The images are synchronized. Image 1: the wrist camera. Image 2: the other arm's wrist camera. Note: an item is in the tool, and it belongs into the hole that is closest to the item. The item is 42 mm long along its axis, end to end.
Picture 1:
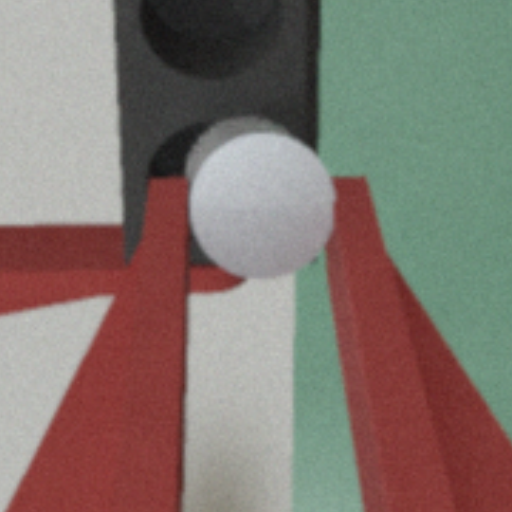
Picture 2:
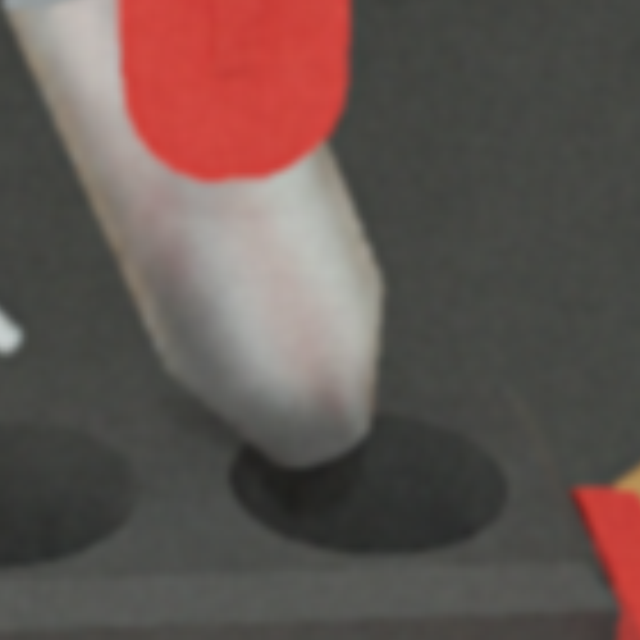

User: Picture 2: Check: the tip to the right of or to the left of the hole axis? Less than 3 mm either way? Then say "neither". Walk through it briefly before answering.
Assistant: Tip at [319, 434], hole at [367, 479]
Gap along the axis ≈ 1.7 mm
Pushed straight in, it lands at [318, 453]
Its miss has a component of 49.8 px left
Scale that way ≈ 12.96 px/mm
Offset = 49.8 / 12.96 = 3.8 mm
Answer: left

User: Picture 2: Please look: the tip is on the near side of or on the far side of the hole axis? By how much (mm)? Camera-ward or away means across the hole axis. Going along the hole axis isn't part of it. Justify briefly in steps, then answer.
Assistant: Picture 2: tip at [319, 434], hole at [367, 479]
Picture 1: tip at [241, 169], hole at [214, 183]
Let g be the gap along the axis, d the offset away from picture 2's camera, and s the offset to the right in picture 2
s ≈ -3.8 mm
In picture 2 it looks 3.3 mm out along the axis: 0.86 g + 0.51 d + 0.01 s = 3.3
In picture 1 it looks 4.1 mm across the axis (right is positive): 0.99 d - 0.15 s = 4.1
Solving: g = 1.8 mm, d = 3.6 mm
Answer: far side, 3.6 mm

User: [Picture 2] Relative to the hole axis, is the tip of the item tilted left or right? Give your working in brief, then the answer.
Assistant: Tip at [319, 434]
20 mm back along its center line: [226, 214]
If it were straight, that would be at [327, 199]
The difference has a component of 100.4 px left
At about 13.46 px/mm, that's 100.4 / 13.46 = 7.5 mm
Its rear end leans asin(7.5 / 20) = 22° that way, so its tip points right
Answer: right
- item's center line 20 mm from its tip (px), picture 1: [250, 185]
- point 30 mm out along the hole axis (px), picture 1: [214, 291]
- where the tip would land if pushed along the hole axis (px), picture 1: [240, 164]

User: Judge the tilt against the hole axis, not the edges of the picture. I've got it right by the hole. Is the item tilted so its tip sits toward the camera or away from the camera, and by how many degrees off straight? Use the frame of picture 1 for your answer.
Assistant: Tip away from the camera, 22°

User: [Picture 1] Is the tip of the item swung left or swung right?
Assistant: It's swung left.

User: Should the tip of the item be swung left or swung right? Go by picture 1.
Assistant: It should be swung right.

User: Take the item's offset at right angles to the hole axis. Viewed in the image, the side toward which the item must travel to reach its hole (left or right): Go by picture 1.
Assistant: Left

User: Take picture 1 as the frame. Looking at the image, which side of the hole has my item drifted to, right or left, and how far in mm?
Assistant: Right, 4.2 mm
